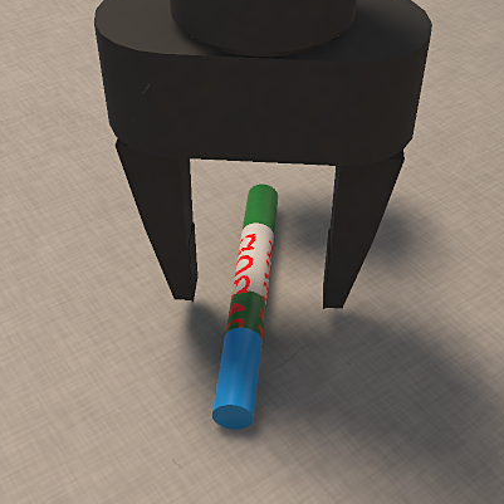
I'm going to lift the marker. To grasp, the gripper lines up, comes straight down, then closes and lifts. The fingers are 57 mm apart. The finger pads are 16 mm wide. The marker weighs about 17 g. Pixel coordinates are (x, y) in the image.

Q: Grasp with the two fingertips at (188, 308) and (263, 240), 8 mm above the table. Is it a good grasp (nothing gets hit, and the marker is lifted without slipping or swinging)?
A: No
